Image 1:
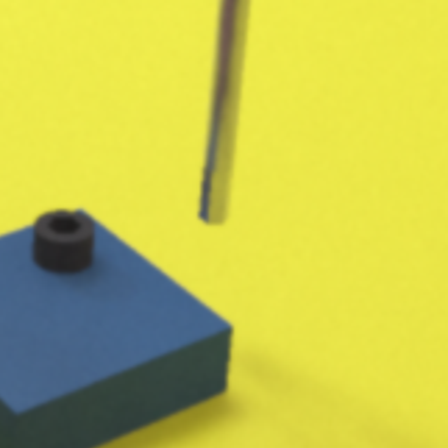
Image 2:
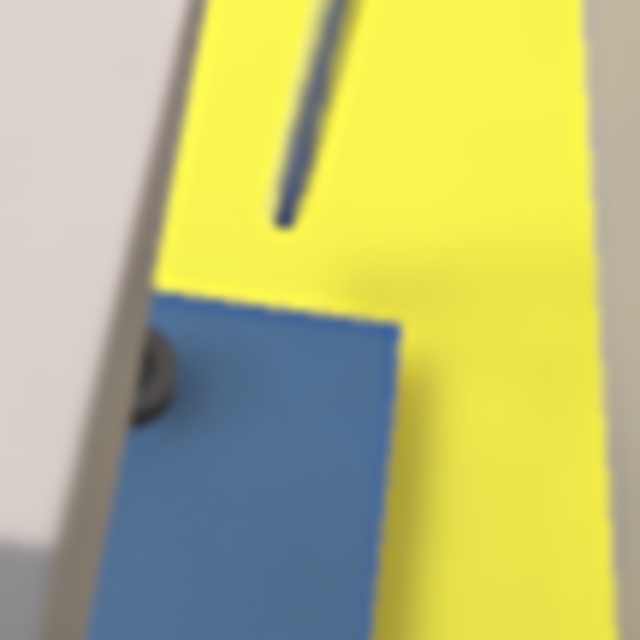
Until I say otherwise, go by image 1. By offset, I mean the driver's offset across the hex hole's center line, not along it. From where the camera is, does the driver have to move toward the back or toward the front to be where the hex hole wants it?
front
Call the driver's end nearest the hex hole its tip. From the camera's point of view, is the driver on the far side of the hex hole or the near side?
The far side
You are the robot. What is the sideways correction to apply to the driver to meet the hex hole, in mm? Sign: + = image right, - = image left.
-22.4 mm
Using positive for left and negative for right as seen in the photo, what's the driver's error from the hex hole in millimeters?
-22.4 mm
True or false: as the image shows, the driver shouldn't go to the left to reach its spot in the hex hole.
False
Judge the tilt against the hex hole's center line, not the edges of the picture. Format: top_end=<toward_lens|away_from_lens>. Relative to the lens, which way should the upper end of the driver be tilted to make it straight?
top_end=away_from_lens
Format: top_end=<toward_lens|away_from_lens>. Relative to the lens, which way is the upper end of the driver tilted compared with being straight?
top_end=toward_lens
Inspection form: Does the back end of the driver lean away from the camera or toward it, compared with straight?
The back end leans 2.1° toward the camera.
